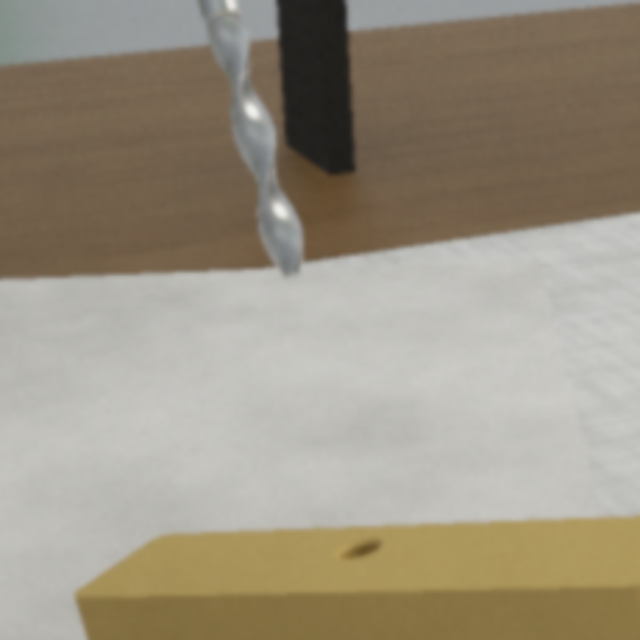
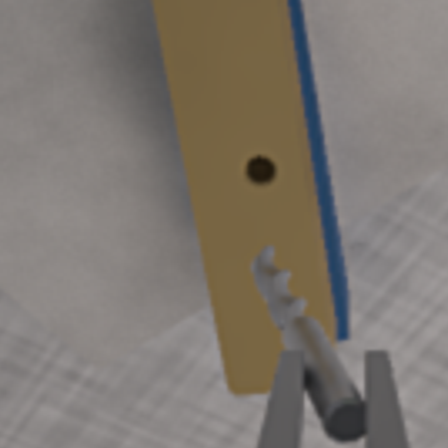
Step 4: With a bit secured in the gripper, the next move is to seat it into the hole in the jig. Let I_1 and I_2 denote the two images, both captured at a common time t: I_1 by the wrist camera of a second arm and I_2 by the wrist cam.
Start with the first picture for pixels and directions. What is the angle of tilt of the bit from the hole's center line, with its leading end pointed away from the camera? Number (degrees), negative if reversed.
-17

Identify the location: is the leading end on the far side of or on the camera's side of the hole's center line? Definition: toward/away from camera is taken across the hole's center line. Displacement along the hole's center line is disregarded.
Far side
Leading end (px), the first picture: (292, 275)
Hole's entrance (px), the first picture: (358, 548)
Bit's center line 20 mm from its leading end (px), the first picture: (260, 155)
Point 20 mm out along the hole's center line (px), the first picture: (329, 433)
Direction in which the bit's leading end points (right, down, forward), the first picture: [0.27, 0.96, -0.06]
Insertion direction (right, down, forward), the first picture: [0.21, 0.95, 0.23]
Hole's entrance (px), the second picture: (259, 170)
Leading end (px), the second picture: (262, 259)
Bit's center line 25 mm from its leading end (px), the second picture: (283, 299)
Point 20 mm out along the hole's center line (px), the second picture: (254, 210)
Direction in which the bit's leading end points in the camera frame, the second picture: [-0.18, -0.18, 0.97]
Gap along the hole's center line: 45.6 mm
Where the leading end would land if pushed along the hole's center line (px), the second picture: (274, 160)
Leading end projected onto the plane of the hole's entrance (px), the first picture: (359, 540)

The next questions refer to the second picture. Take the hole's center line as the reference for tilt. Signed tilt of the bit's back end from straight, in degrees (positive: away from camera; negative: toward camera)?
-14°

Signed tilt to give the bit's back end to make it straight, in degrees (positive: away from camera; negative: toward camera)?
+14°
